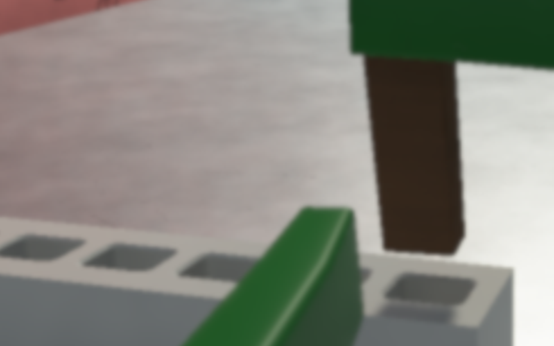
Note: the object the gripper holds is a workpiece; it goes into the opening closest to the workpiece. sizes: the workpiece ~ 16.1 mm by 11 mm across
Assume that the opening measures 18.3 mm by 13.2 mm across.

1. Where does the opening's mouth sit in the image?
(429, 288)

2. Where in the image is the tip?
(425, 243)

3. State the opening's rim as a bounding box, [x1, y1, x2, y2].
[380, 273, 477, 305]

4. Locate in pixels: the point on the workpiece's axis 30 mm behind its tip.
(414, 111)

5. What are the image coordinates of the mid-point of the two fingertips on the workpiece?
(376, 0)

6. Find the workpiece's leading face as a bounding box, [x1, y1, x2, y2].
[381, 229, 467, 257]

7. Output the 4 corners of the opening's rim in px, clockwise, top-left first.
(401, 273), (477, 280), (460, 305), (380, 296)

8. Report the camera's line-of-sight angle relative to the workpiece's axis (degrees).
63°

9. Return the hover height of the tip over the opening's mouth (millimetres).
11.4 mm

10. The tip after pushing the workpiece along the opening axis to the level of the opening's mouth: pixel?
(427, 290)

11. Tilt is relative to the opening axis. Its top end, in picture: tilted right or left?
left

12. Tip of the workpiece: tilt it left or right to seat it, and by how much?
Left by 2°

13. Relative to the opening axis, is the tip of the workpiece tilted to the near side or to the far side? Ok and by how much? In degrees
far side, 5°

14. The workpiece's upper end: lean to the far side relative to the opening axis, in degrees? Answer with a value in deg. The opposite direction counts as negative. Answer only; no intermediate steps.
-5

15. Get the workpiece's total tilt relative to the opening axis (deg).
6°
